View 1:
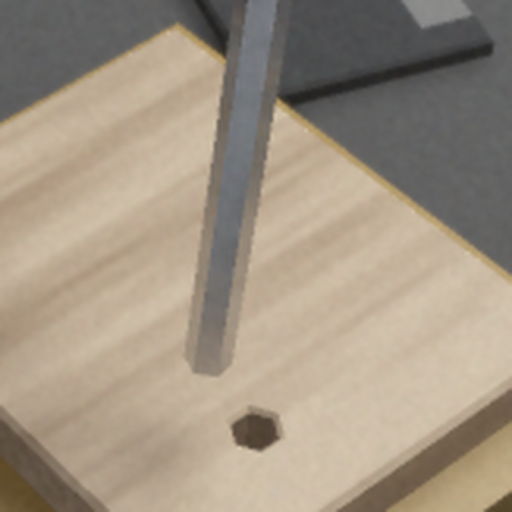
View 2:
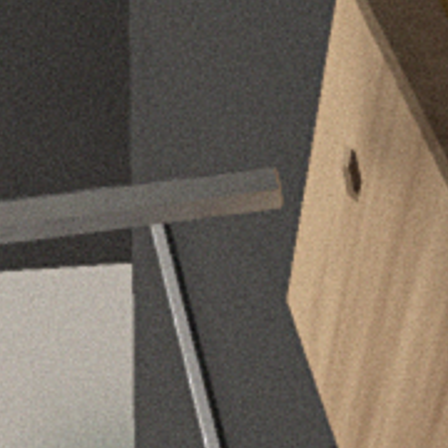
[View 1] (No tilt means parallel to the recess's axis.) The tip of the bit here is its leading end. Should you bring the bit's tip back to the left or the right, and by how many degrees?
The right, 4°
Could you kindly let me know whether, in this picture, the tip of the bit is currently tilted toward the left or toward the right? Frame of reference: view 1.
The tip is tilted toward the left.
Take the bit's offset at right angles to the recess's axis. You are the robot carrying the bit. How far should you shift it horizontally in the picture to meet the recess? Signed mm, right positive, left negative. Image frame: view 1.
+5.3 mm
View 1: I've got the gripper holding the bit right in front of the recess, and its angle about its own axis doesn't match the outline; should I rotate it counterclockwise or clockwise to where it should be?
Rotate it 10° clockwise.
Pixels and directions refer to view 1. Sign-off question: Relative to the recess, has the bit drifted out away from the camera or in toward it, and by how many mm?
Out away from the camera, 0.6 mm
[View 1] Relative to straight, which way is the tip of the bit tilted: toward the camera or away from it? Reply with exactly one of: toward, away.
toward
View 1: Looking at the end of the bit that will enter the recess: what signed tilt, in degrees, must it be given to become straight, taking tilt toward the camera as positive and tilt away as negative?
-4°
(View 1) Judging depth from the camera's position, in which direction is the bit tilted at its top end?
Away from the camera's position
